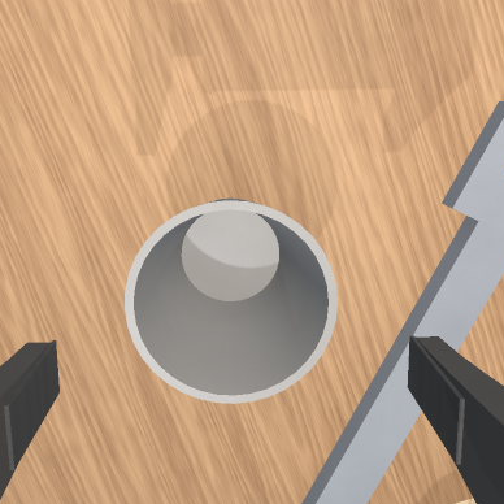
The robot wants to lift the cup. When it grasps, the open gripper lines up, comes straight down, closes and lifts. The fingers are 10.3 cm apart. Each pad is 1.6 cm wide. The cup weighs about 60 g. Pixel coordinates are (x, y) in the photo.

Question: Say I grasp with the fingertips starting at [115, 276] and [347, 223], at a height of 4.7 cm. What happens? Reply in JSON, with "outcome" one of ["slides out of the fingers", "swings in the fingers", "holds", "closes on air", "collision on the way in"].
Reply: {"outcome": "holds"}
